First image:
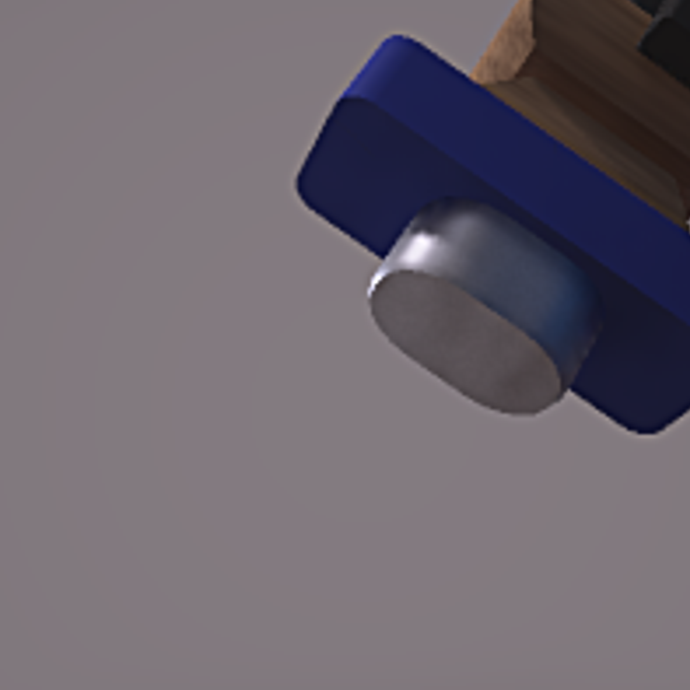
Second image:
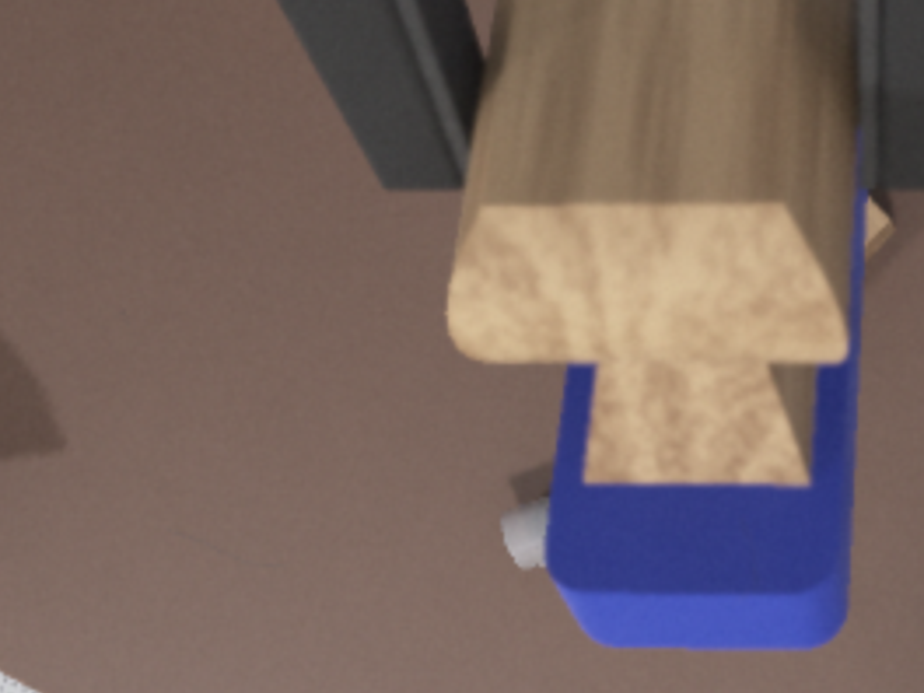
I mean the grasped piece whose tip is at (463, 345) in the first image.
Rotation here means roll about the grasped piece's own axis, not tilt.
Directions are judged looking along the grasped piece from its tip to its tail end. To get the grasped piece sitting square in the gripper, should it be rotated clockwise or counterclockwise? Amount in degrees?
2 degrees clockwise
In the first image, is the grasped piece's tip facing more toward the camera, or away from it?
toward
